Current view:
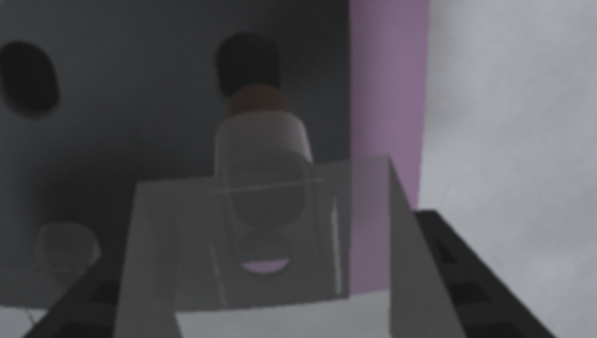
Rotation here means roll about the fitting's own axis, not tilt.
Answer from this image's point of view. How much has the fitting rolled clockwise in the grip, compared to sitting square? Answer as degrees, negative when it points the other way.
-5
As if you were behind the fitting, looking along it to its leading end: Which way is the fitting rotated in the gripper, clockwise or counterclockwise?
Counterclockwise
